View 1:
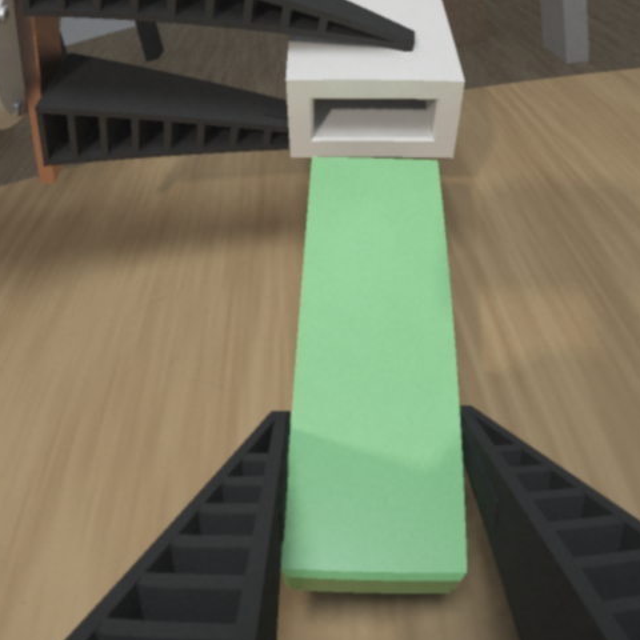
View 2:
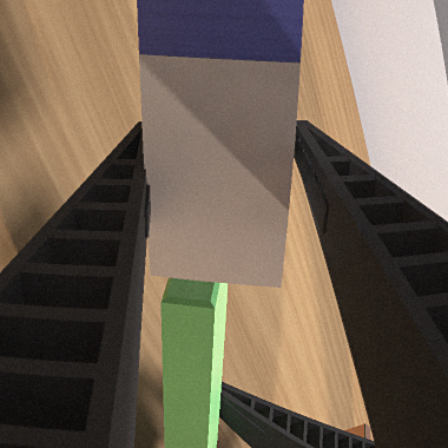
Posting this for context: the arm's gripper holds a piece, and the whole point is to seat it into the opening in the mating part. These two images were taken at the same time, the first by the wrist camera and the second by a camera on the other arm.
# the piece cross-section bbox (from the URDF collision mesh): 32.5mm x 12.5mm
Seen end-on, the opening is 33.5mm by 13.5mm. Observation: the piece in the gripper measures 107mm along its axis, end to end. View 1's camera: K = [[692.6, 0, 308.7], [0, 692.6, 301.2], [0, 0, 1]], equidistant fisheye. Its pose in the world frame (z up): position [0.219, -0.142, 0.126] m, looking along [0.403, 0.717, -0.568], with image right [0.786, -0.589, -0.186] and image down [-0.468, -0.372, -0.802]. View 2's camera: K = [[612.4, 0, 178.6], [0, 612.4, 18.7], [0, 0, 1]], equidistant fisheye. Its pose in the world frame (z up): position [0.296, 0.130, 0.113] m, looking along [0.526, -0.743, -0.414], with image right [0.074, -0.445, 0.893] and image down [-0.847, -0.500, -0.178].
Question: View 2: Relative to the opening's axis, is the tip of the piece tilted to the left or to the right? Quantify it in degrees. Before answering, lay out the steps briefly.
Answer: Tip at (198, 258)
50 mm back along its center line: (195, 383)
If it were straight, that would be at (198, 378)
The difference has a component of 2.3 px to the left
At about 3.38 px/mm, that's 2.3 / 3.38 = 0.7 mm
Its back end leans asin(0.7 / 50) = 1° that way, so its tip points to the right
Answer: 1 degree right
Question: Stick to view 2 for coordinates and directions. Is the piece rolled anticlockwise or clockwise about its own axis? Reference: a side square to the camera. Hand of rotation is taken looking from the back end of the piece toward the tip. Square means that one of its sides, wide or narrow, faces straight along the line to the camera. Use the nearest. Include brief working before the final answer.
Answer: Across its tip, its midline runs from (178, 256) to (219, 260)
Square to the camera, that would run from (178, 258) to (219, 259)
So it's rolled about 8° anticlockwise
Answer: anticlockwise
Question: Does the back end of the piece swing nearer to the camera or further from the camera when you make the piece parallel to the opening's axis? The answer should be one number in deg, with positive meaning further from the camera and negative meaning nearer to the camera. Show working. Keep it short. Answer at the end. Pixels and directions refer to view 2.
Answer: Tip at (198, 258)
50 mm back along its center line: (195, 383)
If it were straight, that would be at (198, 378)
The difference has a component of 5.1 px nearer to the camera
At about 2.55 px/mm, that's 5.1 / 2.55 = 2.0 mm
Its back end leans asin(2.0 / 50) = 2° that way, so its tip points further from the camera
Answer: 2
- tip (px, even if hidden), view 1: (373, 173)
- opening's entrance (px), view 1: (374, 119)
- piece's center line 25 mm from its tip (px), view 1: (374, 242)
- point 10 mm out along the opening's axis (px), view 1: (376, 142)
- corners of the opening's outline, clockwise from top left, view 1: (312, 100), (437, 101), (432, 139), (313, 138)
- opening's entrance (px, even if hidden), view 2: (228, 214)
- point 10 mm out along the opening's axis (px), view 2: (227, 246)
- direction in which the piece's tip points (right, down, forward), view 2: [0.00, -0.96, -0.29]
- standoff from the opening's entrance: 14.4 mm
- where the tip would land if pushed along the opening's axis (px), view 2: (198, 213)
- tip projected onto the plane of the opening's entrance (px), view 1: (371, 139)
